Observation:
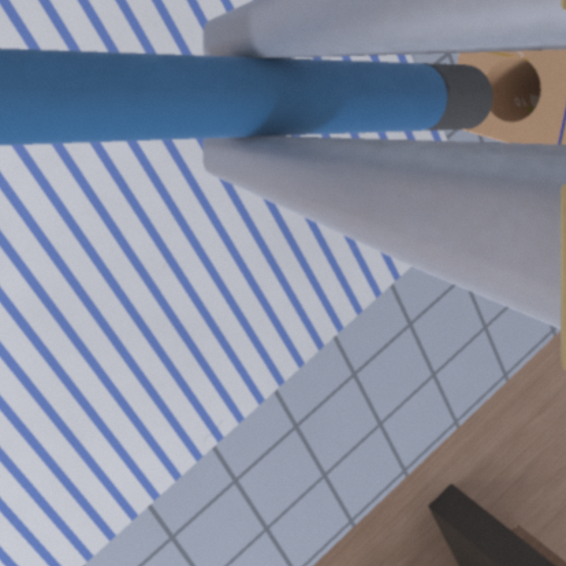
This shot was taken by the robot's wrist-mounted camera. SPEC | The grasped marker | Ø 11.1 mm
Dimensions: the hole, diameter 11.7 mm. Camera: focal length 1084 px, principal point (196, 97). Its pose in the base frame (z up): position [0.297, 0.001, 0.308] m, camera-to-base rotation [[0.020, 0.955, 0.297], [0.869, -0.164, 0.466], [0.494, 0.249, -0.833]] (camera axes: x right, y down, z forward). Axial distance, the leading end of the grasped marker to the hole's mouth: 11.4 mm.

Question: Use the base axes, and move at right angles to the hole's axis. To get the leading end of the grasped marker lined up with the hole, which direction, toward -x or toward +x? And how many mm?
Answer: 1.9 mm -x
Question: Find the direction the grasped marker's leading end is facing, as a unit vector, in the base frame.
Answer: [0.21, 0.96, -0.20]
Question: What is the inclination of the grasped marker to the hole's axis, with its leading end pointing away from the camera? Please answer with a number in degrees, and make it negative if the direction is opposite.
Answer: 2
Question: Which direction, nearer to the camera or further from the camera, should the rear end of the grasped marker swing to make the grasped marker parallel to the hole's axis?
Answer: further
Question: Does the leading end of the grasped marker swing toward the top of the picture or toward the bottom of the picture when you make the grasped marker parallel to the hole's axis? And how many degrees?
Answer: 2 deg down
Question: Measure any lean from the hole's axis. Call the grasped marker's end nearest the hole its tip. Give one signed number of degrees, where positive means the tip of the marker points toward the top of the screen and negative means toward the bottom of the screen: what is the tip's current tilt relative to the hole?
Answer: 2
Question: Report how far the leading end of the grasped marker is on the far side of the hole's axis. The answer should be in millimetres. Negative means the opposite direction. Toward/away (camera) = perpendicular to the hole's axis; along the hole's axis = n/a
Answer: 1.0
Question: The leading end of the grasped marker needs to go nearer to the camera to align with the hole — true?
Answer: yes
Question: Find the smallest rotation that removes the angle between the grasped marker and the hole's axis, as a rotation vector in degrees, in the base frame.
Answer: [2, -1, -1]
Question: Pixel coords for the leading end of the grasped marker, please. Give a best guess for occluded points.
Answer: (467, 97)
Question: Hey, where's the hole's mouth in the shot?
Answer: (511, 89)
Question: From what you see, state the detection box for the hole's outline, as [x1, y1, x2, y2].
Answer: [484, 56, 540, 122]
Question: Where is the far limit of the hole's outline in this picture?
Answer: (484, 87)
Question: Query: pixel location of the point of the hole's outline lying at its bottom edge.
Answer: (509, 122)
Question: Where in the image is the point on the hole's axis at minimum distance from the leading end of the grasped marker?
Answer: (473, 86)
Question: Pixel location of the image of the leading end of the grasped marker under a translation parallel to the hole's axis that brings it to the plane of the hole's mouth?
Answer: (506, 98)
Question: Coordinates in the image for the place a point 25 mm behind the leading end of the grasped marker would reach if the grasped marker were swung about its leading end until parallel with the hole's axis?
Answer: (371, 92)
